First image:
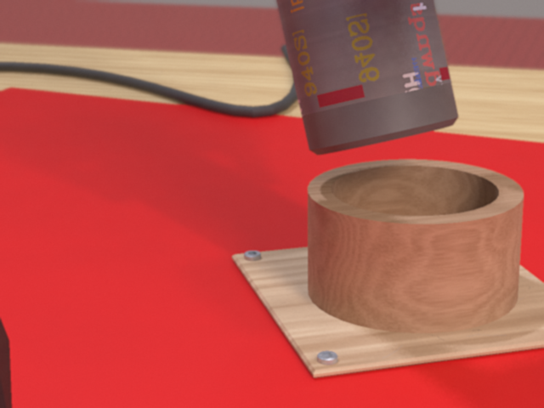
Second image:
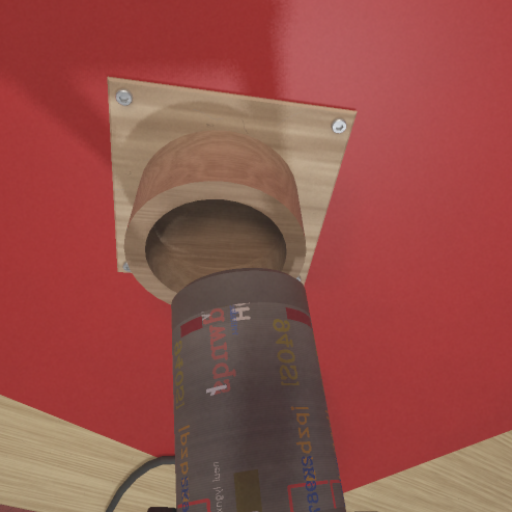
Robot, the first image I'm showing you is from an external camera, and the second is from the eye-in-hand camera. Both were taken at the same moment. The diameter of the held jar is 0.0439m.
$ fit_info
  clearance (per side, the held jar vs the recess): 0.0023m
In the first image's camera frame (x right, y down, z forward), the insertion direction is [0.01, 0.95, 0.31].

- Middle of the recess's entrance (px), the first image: [414, 189]
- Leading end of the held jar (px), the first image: [384, 140]
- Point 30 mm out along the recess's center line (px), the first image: [417, 88]
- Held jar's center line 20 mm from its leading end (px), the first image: [370, 72]
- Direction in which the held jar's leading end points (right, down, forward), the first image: [0.22, 0.97, 0.05]
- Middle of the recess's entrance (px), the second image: [216, 255]
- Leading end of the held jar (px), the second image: [238, 295]
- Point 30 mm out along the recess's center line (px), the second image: [213, 324]
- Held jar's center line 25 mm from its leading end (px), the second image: [247, 371]
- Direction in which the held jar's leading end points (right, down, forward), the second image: [-0.14, -0.85, 0.51]
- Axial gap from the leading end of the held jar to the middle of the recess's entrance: 14.4 mm
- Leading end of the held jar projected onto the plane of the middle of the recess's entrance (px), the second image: [238, 264]
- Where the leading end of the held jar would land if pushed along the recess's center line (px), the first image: [383, 188]
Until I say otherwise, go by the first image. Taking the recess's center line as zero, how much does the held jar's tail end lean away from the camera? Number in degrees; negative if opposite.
14
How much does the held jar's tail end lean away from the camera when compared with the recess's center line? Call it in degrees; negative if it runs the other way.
14
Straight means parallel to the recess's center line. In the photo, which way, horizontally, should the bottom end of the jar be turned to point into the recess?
Left
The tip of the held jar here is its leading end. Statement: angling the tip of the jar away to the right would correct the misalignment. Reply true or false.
false
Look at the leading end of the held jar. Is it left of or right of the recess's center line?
Left
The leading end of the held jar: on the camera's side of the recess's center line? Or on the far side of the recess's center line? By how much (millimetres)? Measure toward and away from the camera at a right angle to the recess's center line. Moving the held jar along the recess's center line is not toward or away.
0.4 mm to the far side
